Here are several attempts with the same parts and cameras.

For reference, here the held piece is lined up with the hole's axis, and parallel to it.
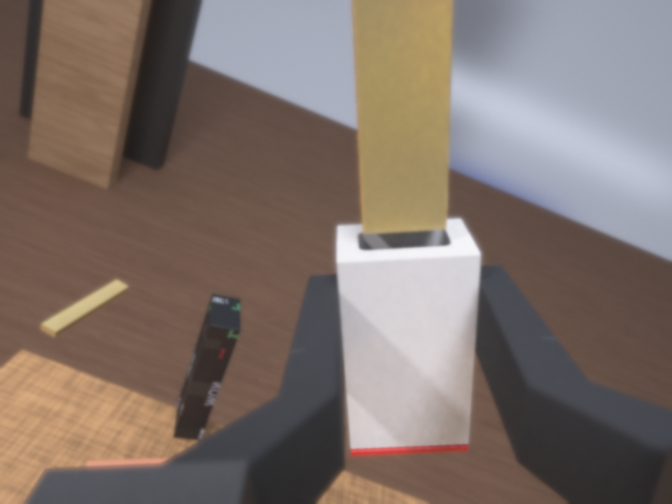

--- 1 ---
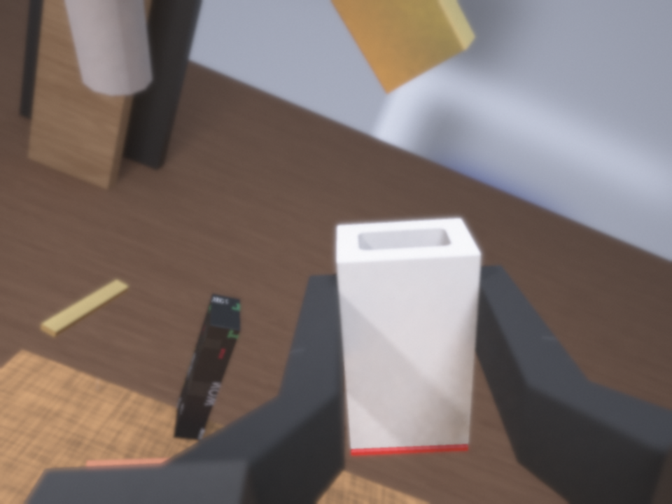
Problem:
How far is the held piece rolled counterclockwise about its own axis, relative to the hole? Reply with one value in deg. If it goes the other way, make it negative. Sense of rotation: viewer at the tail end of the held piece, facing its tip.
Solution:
-27.4

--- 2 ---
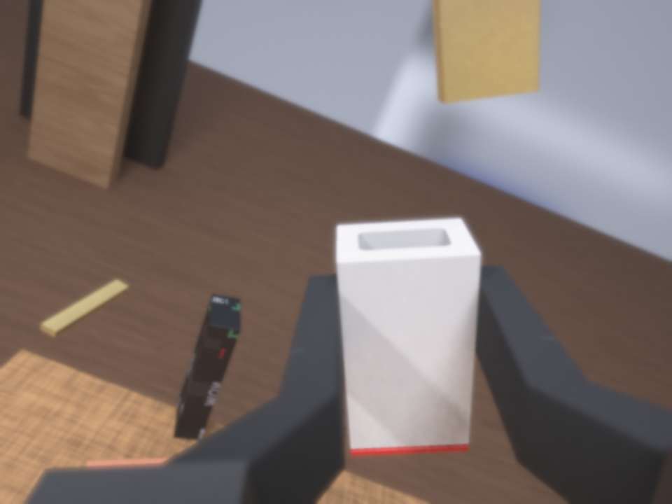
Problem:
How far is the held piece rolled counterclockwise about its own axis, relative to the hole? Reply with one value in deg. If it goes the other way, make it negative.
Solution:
-0.3

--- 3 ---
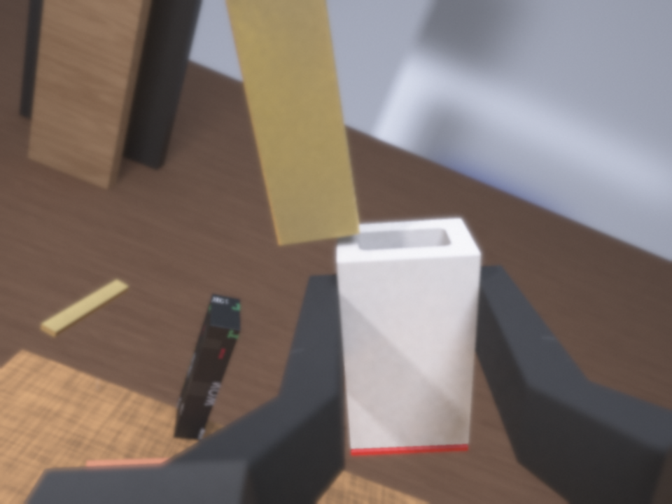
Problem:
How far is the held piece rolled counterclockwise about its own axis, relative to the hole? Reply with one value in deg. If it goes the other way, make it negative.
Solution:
0.5

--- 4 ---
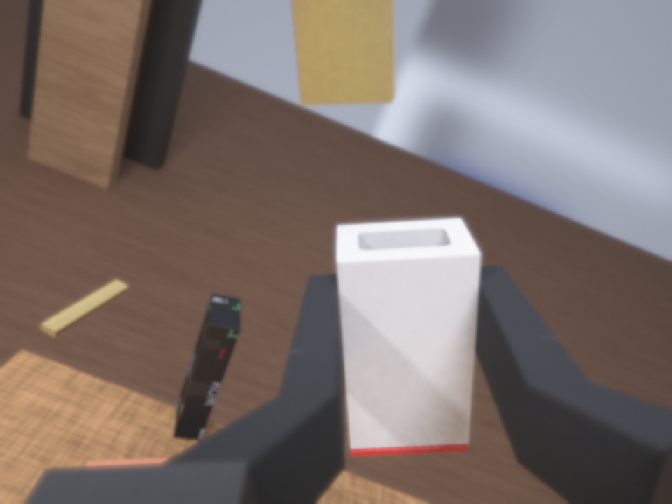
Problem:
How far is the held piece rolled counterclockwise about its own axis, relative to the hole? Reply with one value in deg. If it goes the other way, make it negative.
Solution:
-11.9

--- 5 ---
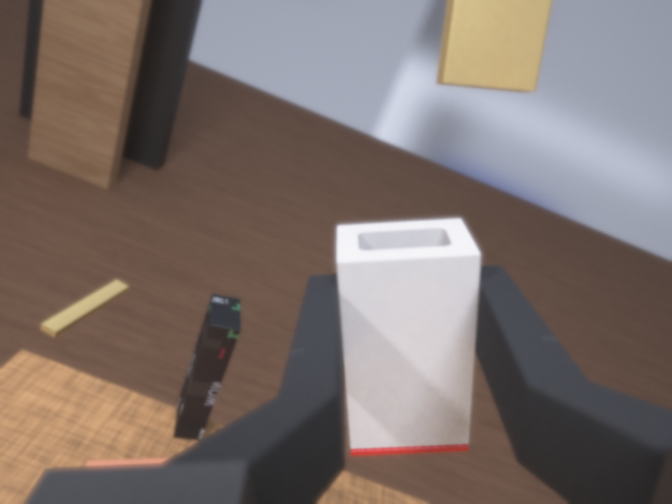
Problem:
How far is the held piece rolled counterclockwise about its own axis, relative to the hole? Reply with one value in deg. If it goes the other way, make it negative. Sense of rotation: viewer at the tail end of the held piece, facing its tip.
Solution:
0.1

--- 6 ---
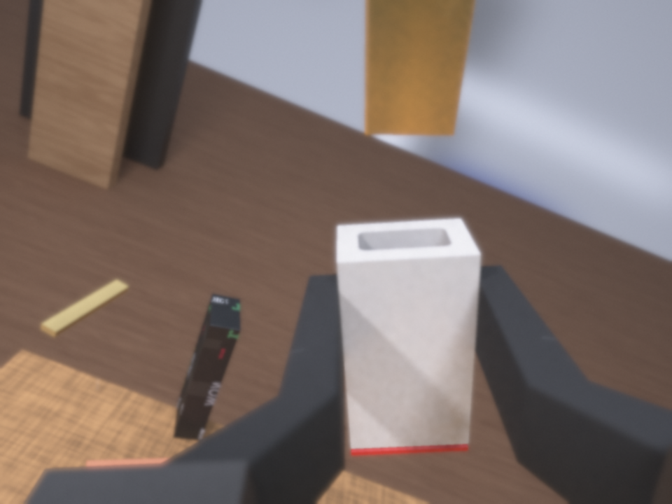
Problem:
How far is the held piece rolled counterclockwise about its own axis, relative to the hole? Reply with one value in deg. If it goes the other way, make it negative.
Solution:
-4.7

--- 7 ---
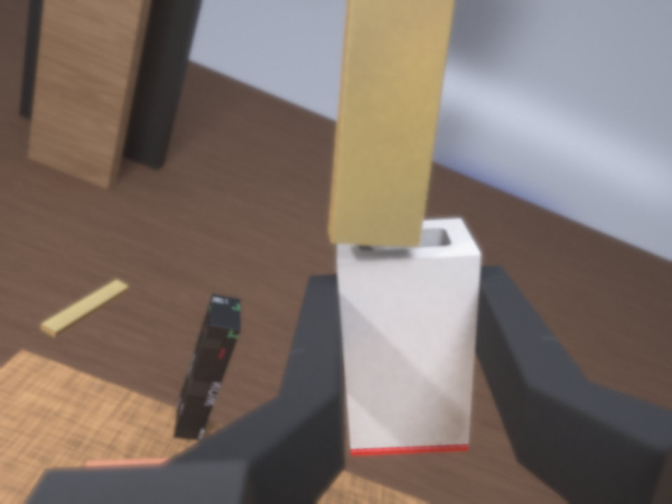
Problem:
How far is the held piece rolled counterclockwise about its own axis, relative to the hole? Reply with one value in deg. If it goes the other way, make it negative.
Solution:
5.3
